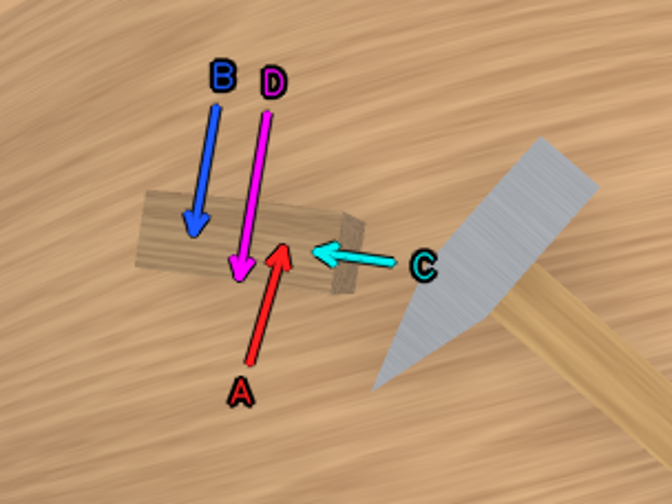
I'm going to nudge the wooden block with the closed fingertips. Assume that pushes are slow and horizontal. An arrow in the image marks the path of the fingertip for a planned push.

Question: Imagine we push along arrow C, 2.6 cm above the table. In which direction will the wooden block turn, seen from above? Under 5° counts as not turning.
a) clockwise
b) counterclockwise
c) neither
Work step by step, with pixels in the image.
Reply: The push goes from (391, 262) to (317, 252).
In the image, it goes mostly left.
The center of mass is at (252, 242).
The push's line passes through the center of mass.
Pushing left, through the center of mass, slides it with almost no turn.
Answer: c
